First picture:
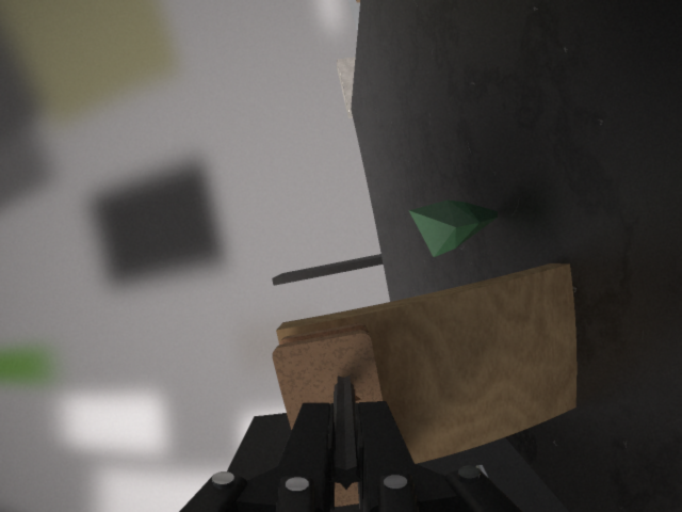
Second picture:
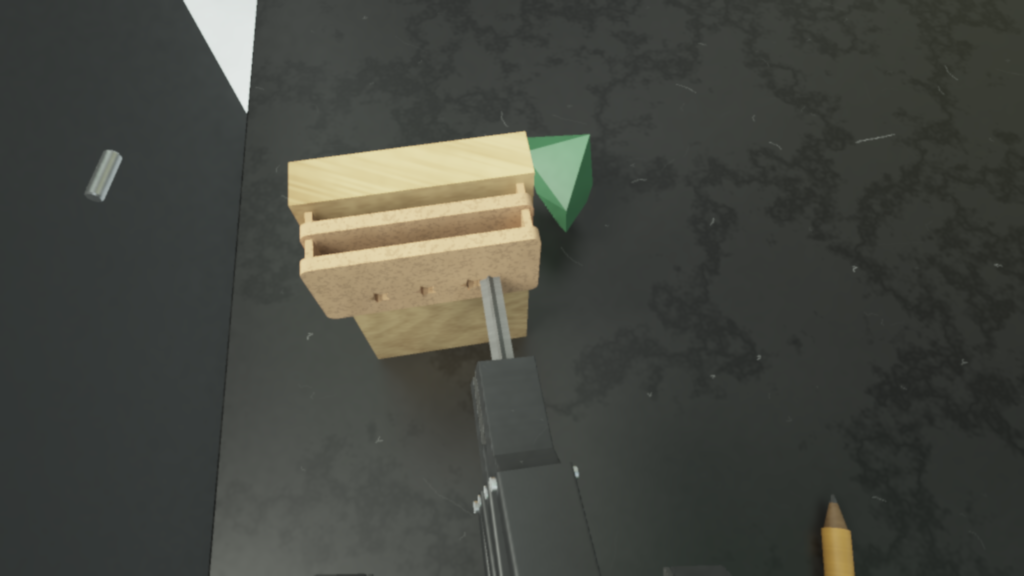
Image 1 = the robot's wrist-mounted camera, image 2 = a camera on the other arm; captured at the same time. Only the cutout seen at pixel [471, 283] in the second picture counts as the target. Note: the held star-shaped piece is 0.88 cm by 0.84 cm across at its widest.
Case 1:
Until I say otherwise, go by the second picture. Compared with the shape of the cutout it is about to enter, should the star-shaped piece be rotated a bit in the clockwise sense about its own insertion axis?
No
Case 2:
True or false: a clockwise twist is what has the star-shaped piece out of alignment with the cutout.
True
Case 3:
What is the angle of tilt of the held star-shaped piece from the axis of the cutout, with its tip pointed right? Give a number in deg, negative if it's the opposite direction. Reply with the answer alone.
0
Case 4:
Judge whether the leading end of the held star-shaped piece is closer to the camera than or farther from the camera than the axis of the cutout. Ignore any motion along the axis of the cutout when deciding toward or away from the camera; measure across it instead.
Closer
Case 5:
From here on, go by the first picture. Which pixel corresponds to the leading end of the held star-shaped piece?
(343, 382)
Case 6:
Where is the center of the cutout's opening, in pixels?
(350, 398)
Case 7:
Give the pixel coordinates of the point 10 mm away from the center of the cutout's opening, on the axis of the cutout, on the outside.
(350, 407)
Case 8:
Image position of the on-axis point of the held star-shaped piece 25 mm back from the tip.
(344, 406)
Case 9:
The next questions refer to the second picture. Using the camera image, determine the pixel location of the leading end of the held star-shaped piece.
(490, 280)
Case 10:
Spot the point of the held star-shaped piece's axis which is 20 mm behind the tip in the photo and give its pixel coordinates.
(497, 322)
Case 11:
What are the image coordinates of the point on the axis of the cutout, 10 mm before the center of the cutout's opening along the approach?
(474, 304)
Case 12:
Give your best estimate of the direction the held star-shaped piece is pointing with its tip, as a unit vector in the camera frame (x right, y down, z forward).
[-0.16, -0.88, 0.44]
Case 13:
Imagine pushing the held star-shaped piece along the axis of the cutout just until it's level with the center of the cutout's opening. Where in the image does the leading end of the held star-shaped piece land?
(490, 279)
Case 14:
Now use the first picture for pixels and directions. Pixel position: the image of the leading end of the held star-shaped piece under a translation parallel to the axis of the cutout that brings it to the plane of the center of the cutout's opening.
(343, 382)
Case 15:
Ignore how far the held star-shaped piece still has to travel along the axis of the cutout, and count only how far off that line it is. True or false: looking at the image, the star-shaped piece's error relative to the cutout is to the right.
False
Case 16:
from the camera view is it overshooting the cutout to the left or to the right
to the left
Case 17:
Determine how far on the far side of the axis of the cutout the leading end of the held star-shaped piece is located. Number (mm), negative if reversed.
-8
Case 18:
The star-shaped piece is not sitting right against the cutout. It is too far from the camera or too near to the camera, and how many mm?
Too near to the camera, by 8 mm.
